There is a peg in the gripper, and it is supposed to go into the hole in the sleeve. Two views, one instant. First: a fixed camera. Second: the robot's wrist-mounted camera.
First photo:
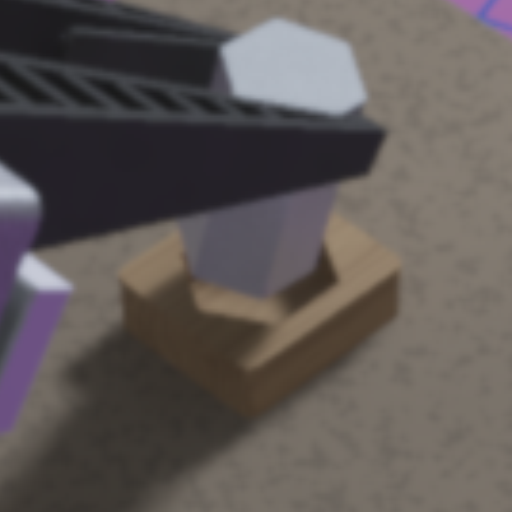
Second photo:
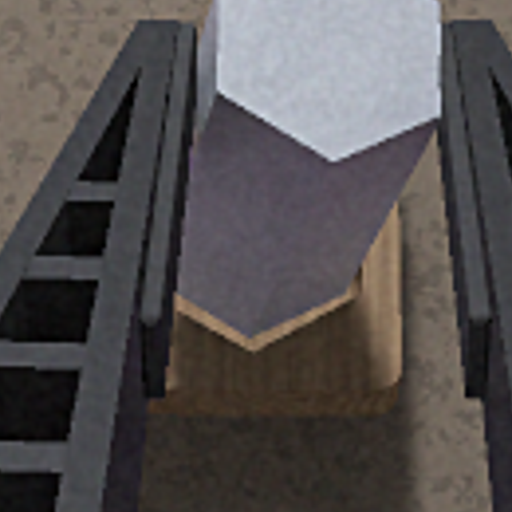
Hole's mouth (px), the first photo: [259, 267]
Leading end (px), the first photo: [245, 245]
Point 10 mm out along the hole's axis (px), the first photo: [258, 218]
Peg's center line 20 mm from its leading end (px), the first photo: [270, 154]
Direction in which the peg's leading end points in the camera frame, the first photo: [-0.22, 0.65, 0.73]
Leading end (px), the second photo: [250, 238]
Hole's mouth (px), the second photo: [254, 235]
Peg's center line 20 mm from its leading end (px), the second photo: [290, 142]
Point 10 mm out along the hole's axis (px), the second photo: [251, 199]
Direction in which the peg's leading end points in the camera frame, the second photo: [-0.21, 0.62, 0.75]
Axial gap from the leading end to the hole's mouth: 6.2 mm
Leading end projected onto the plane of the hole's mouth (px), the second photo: [252, 259]
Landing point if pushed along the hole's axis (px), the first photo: [246, 275]
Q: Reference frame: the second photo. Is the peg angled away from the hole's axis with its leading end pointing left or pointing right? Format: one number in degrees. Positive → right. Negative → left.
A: -13
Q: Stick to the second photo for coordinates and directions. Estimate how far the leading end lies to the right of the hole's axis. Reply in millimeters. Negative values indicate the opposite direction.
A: -0.5
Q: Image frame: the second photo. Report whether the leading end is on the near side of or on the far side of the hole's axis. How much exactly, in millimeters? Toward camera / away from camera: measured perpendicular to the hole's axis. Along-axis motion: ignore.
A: 2.6 mm to the near side
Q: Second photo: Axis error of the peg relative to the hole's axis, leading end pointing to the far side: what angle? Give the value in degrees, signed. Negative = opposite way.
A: -4
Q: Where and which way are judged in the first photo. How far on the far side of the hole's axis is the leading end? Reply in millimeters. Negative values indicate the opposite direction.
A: -1.6
